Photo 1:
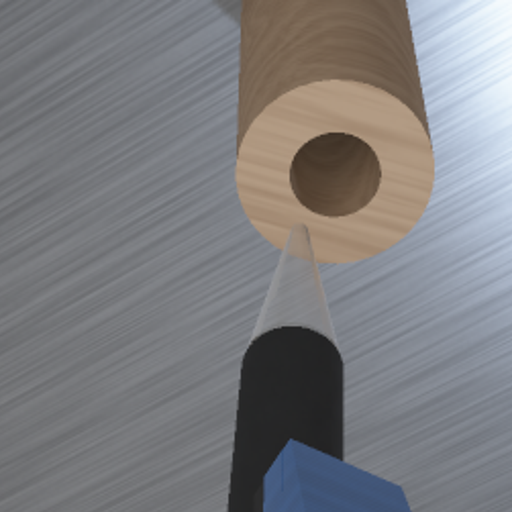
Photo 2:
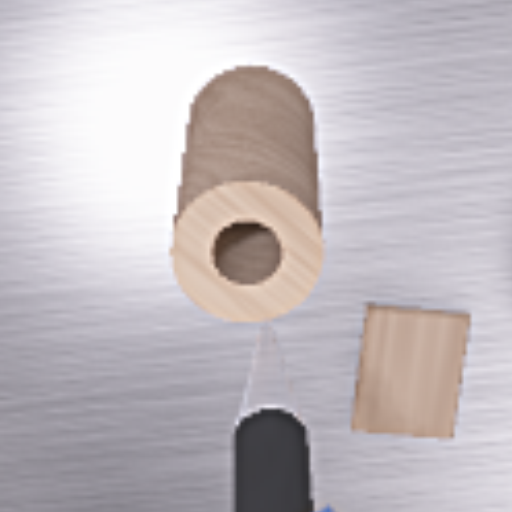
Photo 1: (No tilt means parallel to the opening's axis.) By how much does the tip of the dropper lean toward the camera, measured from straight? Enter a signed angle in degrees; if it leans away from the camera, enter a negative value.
-2.1°
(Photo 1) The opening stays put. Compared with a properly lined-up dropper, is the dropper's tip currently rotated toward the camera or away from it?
The tip is rotated 2.1° away from the camera.
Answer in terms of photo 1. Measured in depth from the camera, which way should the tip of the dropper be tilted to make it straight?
Toward the camera
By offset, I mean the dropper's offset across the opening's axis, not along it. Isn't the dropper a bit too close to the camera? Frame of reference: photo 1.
Yes
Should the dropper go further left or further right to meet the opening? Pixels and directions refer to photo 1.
right
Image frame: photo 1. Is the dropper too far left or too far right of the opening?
left
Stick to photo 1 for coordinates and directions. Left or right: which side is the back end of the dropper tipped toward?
Left
